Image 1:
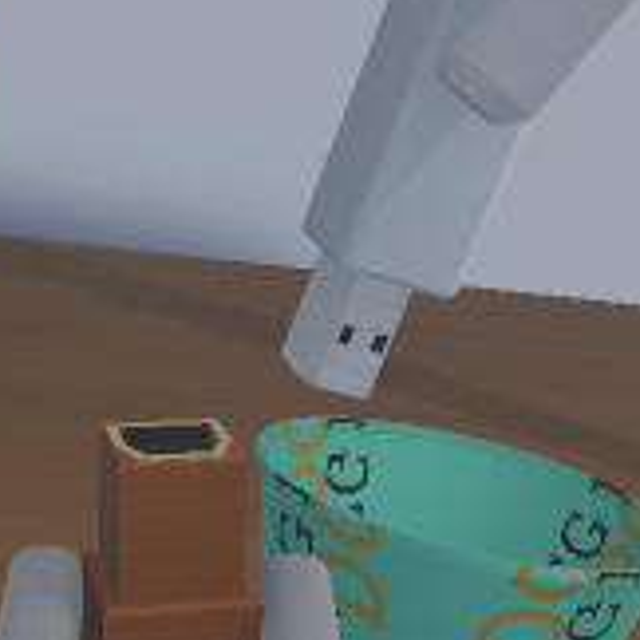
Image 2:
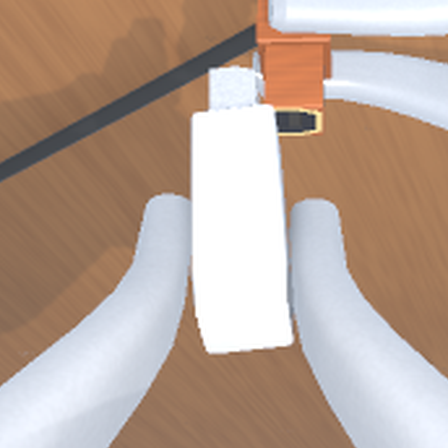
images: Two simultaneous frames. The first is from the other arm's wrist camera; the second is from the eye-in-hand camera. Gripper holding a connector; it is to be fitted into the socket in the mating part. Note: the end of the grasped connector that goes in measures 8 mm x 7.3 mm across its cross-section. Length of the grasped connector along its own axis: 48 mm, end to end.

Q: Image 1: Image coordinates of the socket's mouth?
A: [171, 439]

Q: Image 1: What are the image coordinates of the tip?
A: [328, 379]

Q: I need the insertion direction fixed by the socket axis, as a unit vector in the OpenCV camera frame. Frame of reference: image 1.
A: [-0.02, 0.95, 0.31]

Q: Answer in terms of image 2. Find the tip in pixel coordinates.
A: [234, 84]

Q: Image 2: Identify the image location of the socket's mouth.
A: [294, 122]

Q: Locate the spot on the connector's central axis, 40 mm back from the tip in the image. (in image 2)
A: [243, 276]

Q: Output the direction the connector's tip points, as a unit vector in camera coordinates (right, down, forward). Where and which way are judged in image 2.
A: [-0.06, -0.69, 0.72]

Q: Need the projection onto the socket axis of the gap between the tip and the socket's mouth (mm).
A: 1.9 mm

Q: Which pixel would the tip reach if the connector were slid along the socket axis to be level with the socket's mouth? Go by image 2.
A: [235, 74]

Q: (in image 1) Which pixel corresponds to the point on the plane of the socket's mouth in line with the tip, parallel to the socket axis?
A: [327, 398]

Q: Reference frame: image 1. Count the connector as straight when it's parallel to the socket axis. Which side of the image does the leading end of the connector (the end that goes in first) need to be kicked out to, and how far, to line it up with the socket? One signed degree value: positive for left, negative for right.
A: -19°

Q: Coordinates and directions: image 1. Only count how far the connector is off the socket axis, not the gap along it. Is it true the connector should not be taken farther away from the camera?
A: Yes

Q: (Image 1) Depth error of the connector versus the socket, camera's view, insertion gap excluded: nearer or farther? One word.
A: farther

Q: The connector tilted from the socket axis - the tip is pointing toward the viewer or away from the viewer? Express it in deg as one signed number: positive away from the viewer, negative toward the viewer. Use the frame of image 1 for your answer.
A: 1

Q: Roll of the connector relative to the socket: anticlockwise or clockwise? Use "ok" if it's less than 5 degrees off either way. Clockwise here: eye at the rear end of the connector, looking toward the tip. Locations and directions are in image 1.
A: ok
